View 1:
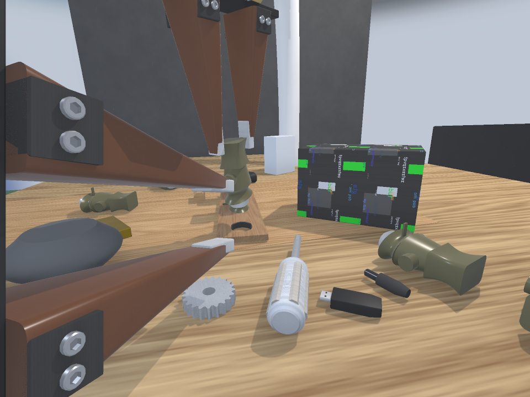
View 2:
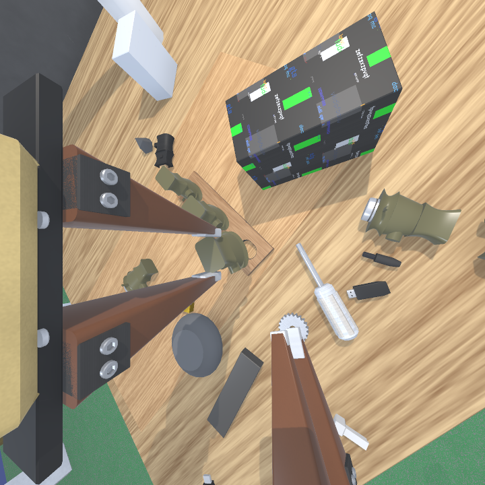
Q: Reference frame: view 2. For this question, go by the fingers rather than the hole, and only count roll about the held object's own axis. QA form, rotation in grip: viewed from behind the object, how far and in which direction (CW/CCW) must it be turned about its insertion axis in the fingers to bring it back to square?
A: 26° CW

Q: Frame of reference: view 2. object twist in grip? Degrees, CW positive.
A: -26°

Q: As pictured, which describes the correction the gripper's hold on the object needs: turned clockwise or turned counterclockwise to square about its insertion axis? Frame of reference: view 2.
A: It needs to be turned clockwise.

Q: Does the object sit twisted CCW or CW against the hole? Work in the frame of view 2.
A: It sits twisted 21° CW.

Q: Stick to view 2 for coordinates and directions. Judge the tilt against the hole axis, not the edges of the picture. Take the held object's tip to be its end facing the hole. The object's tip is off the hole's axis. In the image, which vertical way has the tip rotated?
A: Up

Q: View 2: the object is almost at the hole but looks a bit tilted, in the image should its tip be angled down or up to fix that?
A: its tip should be angled down.
